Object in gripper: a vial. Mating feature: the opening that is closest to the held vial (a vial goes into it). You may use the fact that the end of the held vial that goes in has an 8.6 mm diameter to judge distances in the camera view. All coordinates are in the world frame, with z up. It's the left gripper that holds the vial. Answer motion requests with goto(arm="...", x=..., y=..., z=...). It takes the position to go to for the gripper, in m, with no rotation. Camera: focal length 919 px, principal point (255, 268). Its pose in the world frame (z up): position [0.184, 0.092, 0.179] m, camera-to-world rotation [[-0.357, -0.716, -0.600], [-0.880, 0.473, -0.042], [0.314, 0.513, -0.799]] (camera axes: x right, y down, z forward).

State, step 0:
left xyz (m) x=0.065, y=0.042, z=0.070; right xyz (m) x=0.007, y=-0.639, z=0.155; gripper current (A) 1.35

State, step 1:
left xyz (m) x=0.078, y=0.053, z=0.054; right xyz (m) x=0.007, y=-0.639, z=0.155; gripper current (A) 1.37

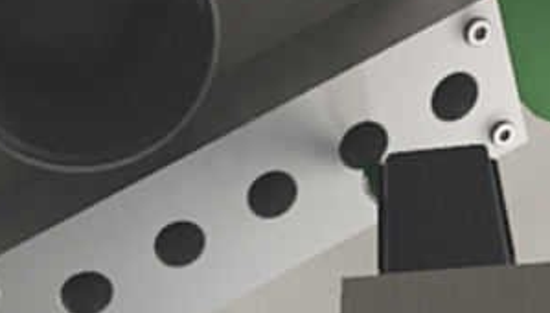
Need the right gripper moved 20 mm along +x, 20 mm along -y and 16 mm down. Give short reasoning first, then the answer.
Now at x=0.007, y=-0.639, z=0.155
Move by x=0.020, y=-0.020, z=-0.016
x: 0.007 + 0.020 = 0.027
y: -0.639 - 0.020 = -0.659
z: 0.155 - 0.016 = 0.139
Answer: goto(arm="right", x=0.027, y=-0.659, z=0.139)
